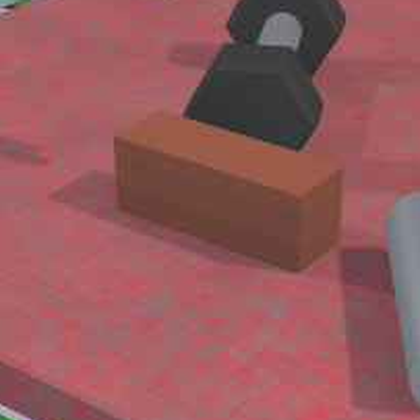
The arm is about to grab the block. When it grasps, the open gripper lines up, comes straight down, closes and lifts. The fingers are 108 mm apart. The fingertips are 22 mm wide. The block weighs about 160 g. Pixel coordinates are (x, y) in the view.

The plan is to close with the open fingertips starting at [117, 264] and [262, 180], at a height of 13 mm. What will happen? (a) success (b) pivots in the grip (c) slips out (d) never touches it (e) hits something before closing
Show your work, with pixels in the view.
Way in: clear.
The fingers overlap it by 30 mm from their tips.
Width at the pads: 37 mm
Once gripped, the pads press on it head-on.
Weight: about 160 g
Center of mass: [225, 188], 1 mm horizontally from the middle of where it's gripped
The pads can hold that.
Answer: a
